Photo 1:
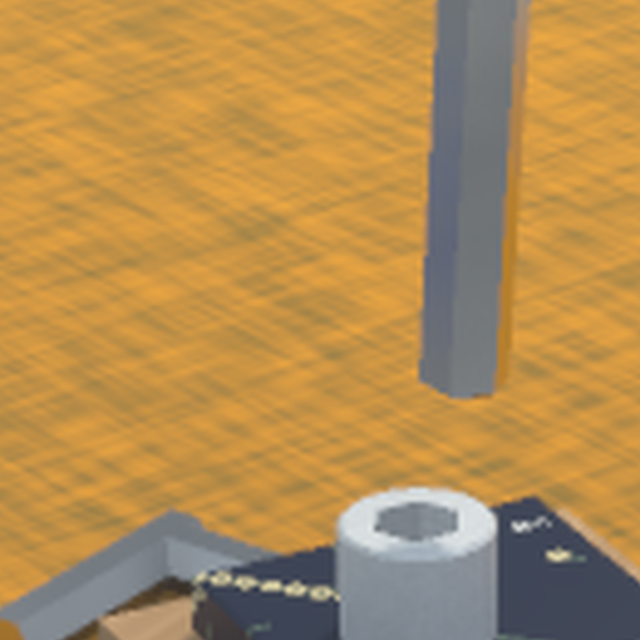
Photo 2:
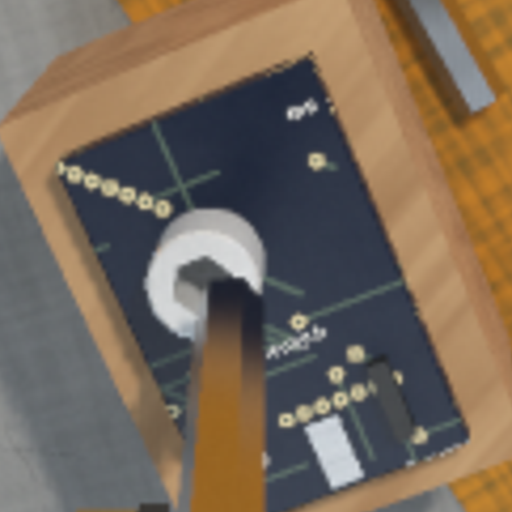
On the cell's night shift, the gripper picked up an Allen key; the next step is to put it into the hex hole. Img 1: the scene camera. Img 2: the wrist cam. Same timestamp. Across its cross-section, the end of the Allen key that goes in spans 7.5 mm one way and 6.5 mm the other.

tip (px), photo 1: (463, 383)
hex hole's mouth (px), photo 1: (416, 521)
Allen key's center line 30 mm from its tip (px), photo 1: (482, 35)
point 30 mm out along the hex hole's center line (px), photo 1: (411, 180)
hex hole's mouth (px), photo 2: (202, 286)
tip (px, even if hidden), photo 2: (230, 305)
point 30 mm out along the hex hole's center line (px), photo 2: (176, 379)
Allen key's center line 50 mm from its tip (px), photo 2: (221, 498)
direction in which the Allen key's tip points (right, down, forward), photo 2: [-0.06, -0.42, 0.91]
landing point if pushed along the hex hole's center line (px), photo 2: (238, 273)
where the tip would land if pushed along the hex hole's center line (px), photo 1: (465, 510)

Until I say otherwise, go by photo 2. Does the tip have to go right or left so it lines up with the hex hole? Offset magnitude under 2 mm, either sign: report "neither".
left

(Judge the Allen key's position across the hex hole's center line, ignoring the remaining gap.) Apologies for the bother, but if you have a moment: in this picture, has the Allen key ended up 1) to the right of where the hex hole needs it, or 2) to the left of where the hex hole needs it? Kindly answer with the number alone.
1

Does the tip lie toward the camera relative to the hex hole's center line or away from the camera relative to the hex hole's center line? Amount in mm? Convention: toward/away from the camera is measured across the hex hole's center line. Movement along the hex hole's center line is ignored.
toward, 2.6 mm

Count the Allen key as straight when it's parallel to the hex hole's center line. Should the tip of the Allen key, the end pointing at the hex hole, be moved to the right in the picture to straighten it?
Yes

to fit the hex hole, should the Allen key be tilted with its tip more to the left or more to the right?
right

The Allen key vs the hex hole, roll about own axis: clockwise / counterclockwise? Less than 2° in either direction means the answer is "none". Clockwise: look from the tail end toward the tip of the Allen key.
clockwise

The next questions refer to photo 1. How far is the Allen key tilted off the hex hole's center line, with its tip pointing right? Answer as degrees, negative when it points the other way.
-3

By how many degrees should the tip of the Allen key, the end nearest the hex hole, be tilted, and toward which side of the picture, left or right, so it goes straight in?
3° to the right
